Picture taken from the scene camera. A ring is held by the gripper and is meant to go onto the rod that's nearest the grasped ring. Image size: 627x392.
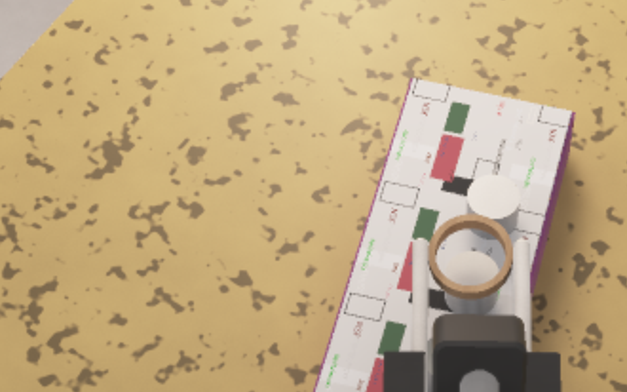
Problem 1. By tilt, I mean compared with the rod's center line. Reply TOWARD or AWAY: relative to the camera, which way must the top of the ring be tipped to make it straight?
AWAY
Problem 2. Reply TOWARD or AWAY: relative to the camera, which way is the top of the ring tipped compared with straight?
TOWARD
